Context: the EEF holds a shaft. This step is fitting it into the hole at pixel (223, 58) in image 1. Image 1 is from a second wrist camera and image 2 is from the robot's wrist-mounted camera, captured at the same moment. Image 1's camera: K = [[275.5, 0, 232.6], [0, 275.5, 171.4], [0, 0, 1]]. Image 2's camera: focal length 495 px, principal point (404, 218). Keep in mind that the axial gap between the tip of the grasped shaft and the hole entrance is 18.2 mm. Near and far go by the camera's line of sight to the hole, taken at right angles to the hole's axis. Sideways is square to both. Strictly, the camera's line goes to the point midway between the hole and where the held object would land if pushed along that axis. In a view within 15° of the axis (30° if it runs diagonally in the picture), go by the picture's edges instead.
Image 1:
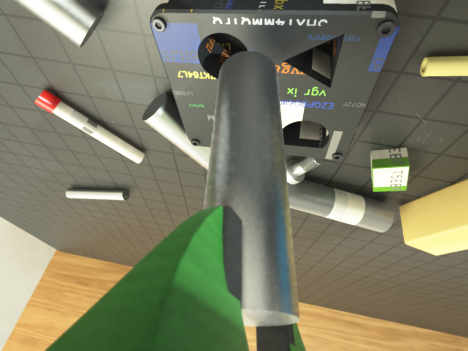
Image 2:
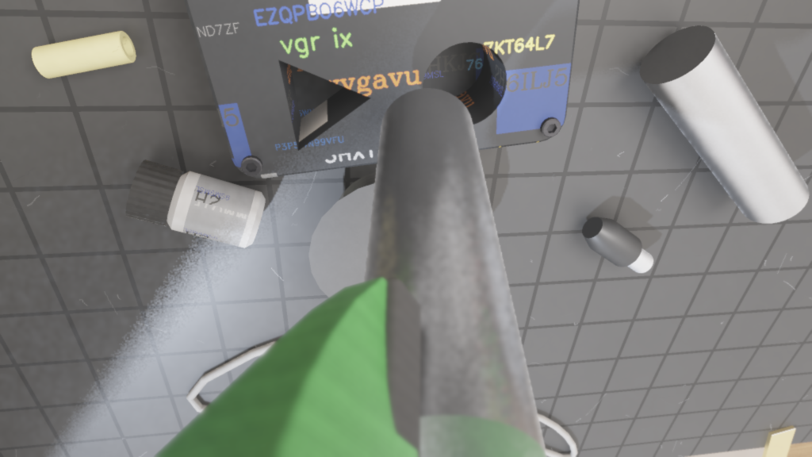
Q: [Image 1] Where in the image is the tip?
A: (248, 78)

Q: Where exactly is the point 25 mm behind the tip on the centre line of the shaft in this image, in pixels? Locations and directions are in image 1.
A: (247, 121)

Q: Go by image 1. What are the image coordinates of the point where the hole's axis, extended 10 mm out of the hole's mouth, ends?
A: (219, 72)

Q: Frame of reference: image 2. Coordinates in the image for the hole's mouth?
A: (464, 86)

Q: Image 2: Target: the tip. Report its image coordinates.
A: (426, 132)

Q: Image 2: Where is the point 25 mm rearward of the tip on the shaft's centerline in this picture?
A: (429, 184)

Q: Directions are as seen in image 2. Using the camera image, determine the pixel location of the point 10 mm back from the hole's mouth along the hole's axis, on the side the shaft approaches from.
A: (473, 98)

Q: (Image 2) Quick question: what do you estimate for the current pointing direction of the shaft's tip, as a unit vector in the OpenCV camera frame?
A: [0.01, -0.60, 0.80]

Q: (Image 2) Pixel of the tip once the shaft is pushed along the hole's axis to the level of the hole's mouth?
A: (415, 106)

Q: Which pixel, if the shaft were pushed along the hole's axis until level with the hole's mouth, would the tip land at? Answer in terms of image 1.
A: (254, 51)

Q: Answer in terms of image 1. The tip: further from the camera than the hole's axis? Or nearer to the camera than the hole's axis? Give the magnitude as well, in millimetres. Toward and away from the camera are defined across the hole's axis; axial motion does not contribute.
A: Nearer, 8.5 mm

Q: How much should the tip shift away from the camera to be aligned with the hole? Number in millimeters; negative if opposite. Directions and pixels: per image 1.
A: 8.5

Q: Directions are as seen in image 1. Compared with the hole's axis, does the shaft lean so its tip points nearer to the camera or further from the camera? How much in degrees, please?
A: Further, 5°

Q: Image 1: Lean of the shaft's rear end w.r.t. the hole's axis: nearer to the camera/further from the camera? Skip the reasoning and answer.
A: Nearer

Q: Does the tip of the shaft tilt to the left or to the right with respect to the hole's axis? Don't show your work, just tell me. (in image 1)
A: Left

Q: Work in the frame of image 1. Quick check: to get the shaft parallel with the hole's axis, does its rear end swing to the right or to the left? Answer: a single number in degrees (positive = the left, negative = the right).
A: 8
